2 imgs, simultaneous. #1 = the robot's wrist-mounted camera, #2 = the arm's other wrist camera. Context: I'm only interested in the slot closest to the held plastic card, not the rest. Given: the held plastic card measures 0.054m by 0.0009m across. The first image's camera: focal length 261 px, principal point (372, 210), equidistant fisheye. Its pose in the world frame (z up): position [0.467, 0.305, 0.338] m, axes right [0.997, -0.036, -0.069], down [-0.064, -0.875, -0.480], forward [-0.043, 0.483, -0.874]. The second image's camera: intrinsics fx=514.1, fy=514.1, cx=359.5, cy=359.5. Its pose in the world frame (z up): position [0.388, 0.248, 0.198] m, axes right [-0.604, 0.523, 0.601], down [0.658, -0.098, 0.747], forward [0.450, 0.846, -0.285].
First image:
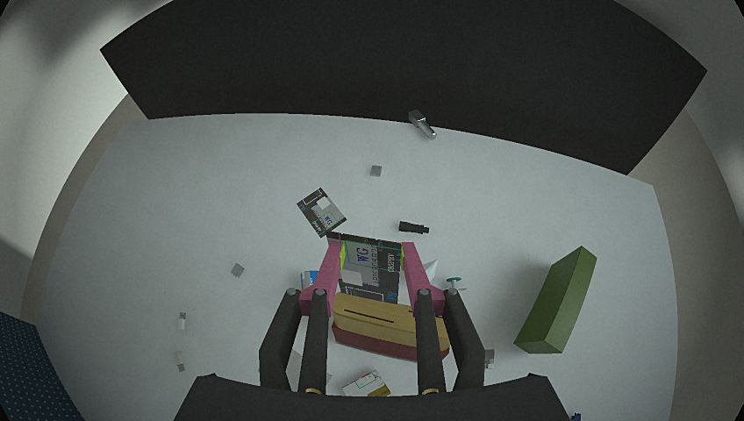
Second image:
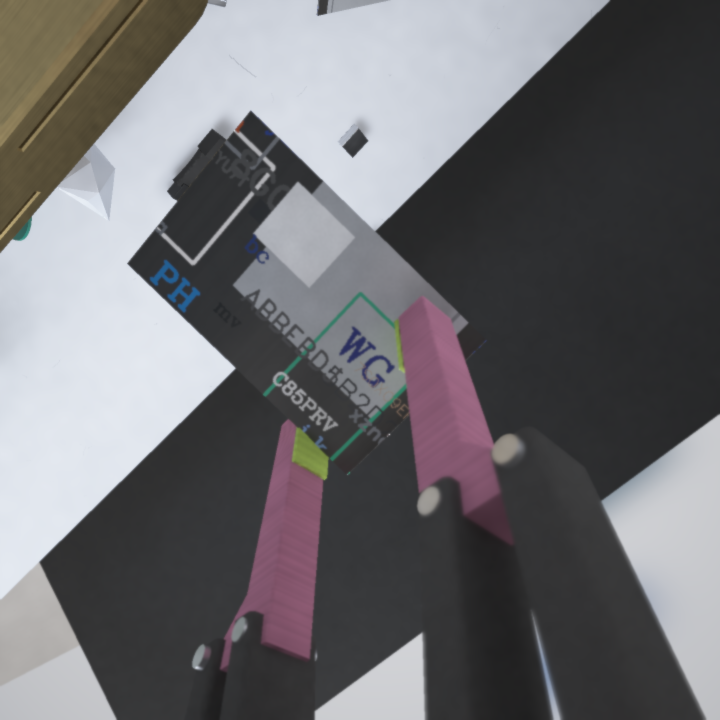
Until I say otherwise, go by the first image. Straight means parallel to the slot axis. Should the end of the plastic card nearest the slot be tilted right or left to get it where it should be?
left

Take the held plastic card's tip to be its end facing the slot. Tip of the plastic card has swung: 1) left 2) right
2

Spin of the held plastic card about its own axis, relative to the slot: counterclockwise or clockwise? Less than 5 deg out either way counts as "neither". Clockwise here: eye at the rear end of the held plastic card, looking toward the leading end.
neither

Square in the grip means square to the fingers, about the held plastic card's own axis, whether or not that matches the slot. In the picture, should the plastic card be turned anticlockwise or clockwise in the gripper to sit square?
anticlockwise

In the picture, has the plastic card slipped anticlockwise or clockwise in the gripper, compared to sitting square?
clockwise

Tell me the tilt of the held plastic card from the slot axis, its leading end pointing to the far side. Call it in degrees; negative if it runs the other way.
-1
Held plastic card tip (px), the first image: (368, 298)
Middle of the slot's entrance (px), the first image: (368, 316)
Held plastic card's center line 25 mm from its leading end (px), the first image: (367, 284)
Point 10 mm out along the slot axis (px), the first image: (368, 312)
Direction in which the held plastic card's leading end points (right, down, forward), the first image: [0.04, 0.74, 0.67]
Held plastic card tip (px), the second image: (186, 189)
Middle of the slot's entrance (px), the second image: (82, 75)
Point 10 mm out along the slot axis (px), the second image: (108, 103)
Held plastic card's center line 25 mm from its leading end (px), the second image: (253, 254)
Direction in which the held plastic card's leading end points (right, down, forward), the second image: [-0.72, -0.70, -0.02]
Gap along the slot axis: 41.0 mm
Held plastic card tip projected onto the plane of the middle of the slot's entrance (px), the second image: (81, 75)
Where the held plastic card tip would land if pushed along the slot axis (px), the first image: (368, 316)
